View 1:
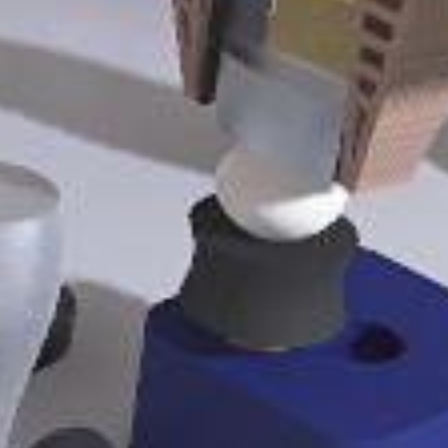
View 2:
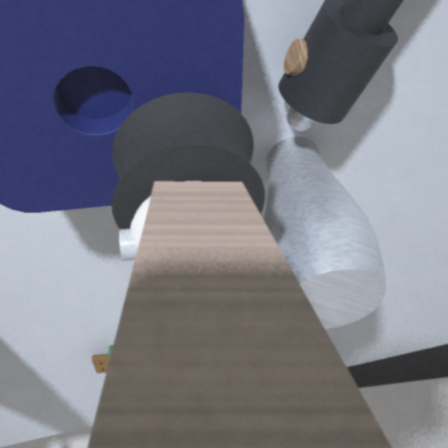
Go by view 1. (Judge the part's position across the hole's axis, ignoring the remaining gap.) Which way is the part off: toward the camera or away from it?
Toward the camera, 9.7 mm.
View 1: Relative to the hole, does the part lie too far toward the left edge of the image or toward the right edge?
It lies too far toward the left edge.
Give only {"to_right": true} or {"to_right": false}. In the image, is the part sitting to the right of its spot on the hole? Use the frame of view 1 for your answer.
{"to_right": false}
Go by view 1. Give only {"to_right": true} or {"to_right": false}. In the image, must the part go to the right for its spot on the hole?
{"to_right": true}
